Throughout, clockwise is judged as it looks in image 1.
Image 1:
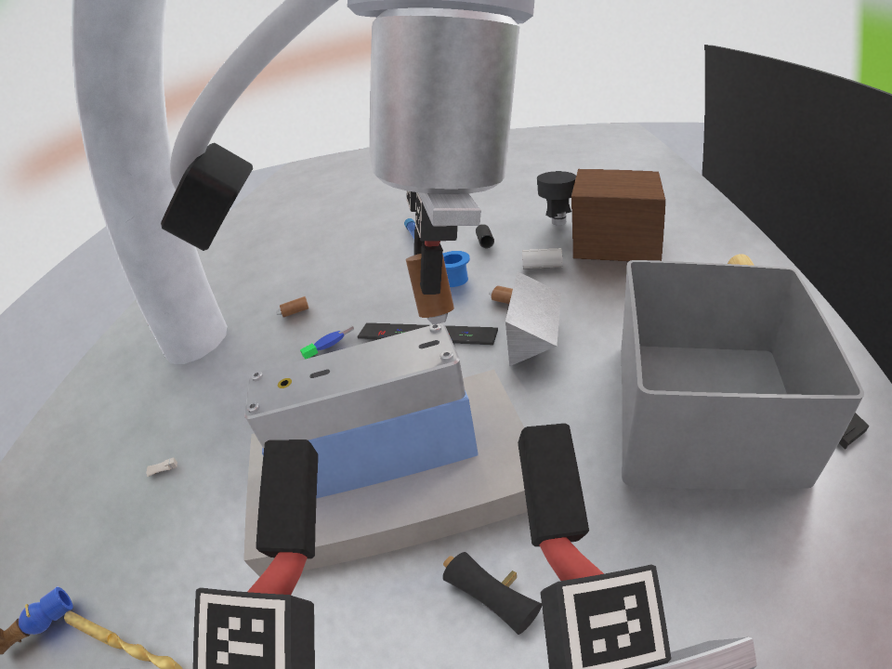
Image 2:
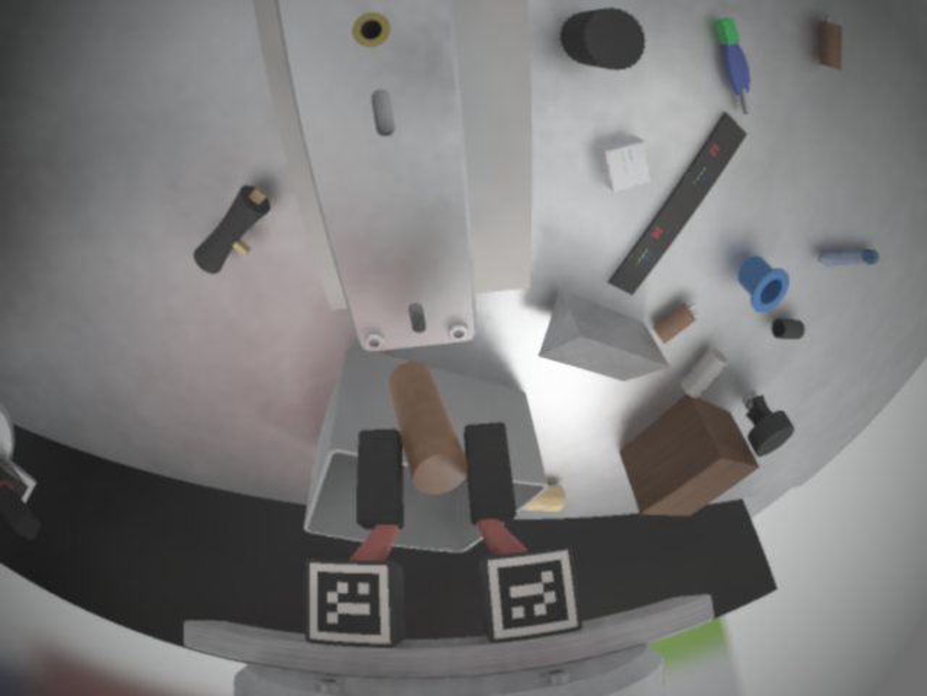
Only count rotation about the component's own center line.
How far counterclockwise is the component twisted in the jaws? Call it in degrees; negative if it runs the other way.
0.1
